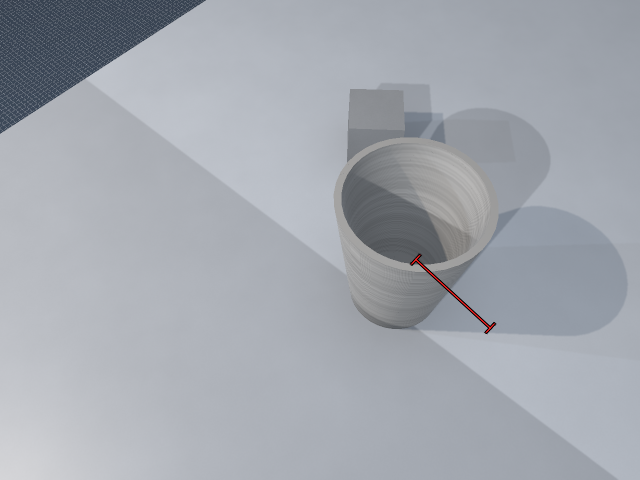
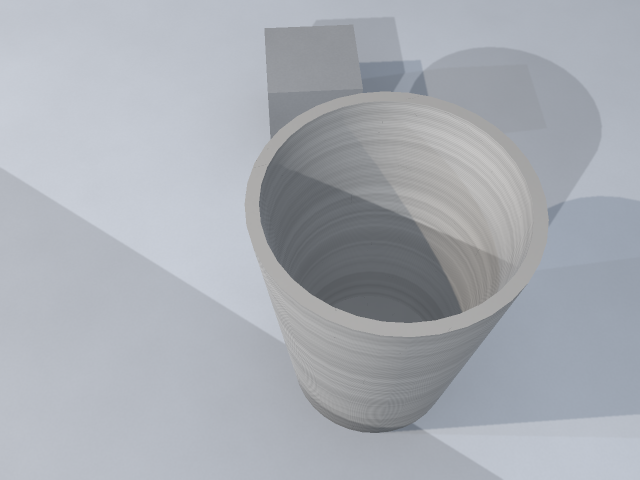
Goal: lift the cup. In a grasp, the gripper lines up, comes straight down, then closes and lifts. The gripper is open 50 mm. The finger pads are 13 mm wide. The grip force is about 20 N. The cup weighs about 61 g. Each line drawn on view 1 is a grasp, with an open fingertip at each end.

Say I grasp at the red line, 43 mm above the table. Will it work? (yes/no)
yes
